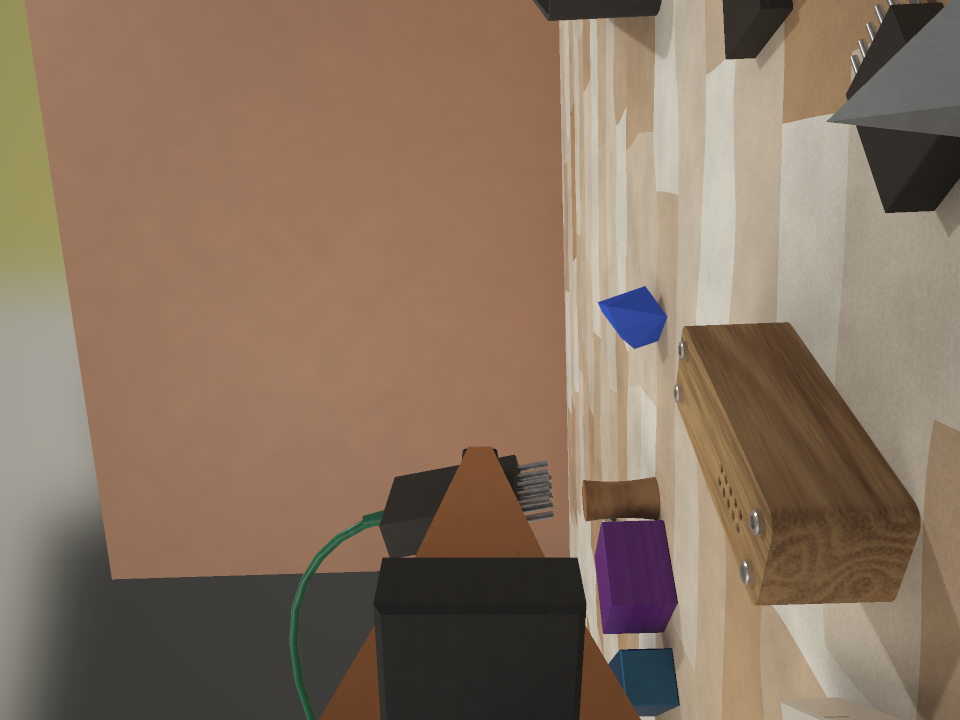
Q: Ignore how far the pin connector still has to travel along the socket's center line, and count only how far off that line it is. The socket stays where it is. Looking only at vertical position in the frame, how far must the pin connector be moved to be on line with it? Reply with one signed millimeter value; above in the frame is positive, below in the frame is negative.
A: -3.2 mm
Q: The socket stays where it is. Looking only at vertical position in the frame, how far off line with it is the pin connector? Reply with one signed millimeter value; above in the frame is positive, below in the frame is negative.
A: +3.2 mm
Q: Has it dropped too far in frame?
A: No
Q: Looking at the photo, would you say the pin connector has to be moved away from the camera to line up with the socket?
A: Yes
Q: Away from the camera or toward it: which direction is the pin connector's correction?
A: Away from the camera.
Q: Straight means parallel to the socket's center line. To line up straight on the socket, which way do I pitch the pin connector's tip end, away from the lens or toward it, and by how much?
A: Away from the lens, 8°
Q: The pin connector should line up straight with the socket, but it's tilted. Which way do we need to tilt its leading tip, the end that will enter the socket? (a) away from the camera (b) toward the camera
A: a
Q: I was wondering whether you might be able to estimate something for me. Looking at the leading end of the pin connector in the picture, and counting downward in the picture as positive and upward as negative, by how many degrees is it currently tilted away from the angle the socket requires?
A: -8°
